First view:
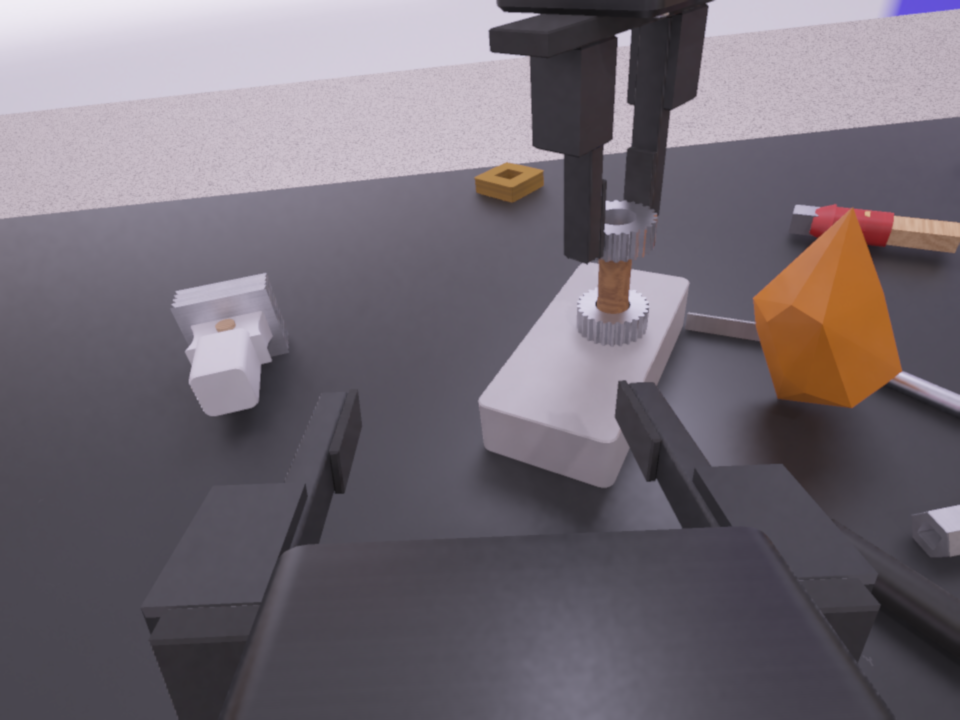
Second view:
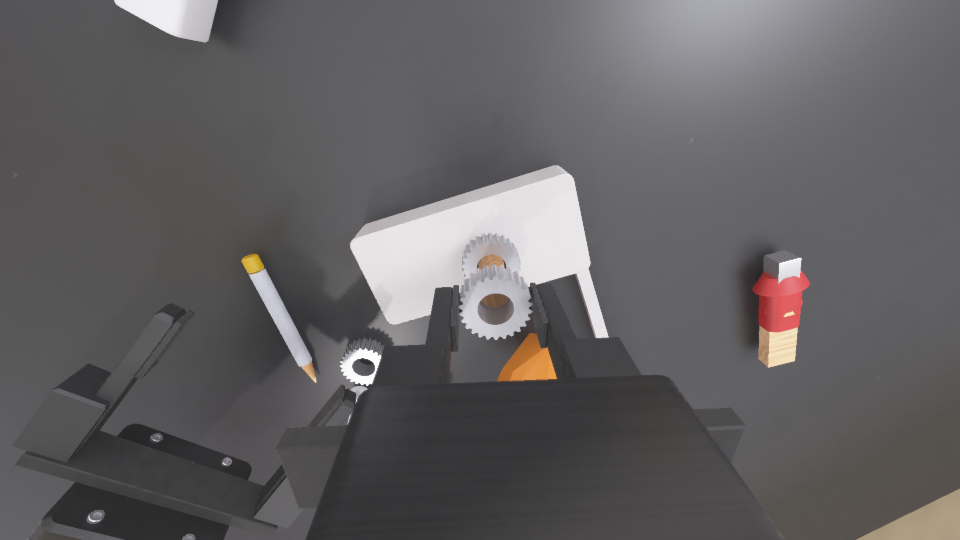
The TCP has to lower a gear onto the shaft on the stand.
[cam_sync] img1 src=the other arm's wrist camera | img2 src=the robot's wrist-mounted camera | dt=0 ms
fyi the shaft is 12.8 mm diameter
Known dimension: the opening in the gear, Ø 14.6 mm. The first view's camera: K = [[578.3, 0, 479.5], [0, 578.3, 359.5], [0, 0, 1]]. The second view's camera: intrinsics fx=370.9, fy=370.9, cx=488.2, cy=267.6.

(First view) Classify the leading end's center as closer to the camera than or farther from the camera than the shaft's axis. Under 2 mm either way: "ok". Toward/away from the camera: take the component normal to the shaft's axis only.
ok

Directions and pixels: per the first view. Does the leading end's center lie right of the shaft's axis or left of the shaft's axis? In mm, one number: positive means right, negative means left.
-0.4

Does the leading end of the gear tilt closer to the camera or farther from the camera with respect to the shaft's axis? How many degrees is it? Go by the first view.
0°
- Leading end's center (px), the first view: (615, 243)
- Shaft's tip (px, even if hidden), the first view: (616, 246)
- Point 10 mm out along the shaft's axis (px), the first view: (617, 222)
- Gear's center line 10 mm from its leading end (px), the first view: (616, 219)
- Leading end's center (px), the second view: (494, 295)
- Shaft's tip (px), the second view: (494, 294)
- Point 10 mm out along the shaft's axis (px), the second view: (496, 306)
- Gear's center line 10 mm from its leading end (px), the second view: (495, 307)
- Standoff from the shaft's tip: 1.3 mm
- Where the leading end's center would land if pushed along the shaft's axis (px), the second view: (494, 294)
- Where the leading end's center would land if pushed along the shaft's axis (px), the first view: (615, 246)

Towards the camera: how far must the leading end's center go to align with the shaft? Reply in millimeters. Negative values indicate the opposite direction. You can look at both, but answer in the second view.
-0.3
